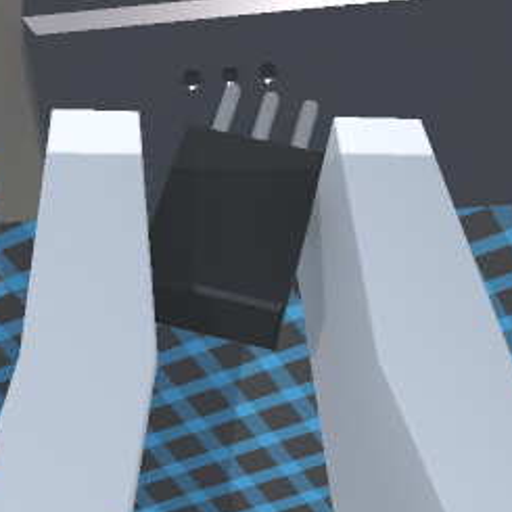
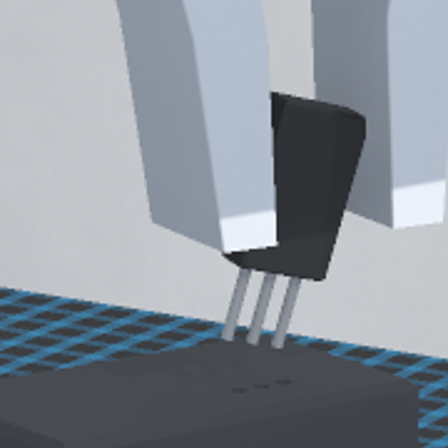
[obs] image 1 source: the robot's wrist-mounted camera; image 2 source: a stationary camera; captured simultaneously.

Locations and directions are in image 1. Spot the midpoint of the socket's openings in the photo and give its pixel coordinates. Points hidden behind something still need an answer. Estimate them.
(229,76)

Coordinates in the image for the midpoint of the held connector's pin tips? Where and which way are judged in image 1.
(271,98)

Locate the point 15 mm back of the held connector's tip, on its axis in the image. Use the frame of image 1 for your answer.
(227,237)

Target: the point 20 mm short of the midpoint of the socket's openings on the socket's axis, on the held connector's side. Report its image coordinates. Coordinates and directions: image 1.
(241,288)

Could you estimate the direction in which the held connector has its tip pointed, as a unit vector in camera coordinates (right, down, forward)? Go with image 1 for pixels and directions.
[0.30, -0.63, 0.72]

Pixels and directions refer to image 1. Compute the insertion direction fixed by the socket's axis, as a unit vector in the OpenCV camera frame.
[0.07, -0.73, 0.68]

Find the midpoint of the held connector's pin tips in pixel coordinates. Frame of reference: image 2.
(251,342)

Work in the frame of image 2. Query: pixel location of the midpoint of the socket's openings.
(261,386)

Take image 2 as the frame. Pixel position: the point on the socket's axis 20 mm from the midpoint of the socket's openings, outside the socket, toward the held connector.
(264,166)

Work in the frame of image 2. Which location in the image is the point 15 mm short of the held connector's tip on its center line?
(297,181)

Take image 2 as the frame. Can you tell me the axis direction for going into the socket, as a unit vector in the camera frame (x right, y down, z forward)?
[-0.09, 0.95, 0.31]

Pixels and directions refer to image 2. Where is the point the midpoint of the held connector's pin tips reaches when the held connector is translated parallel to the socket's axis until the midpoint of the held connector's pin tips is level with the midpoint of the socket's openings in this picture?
(250,394)

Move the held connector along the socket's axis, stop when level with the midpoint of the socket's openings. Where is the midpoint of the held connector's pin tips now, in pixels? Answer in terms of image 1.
(268,51)

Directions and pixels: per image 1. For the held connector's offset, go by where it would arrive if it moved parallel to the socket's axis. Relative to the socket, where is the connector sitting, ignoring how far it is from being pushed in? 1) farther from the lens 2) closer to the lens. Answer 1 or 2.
2

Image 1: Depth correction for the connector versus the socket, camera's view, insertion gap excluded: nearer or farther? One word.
farther

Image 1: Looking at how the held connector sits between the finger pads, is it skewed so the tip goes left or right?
right

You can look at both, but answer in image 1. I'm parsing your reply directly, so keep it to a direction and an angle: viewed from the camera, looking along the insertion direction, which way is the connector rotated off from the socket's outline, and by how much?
clockwise 12°

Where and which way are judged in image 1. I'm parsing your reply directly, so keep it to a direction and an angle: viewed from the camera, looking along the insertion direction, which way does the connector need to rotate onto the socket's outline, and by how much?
counterclockwise 12°

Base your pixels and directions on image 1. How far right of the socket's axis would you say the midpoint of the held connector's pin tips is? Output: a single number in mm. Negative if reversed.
3

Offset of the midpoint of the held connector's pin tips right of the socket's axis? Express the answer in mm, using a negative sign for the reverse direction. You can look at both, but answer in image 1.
3

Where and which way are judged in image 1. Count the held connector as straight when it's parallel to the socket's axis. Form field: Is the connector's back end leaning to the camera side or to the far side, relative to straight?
The back end leans 7° to the camera side.

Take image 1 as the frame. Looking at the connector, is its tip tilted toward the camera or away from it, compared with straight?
away
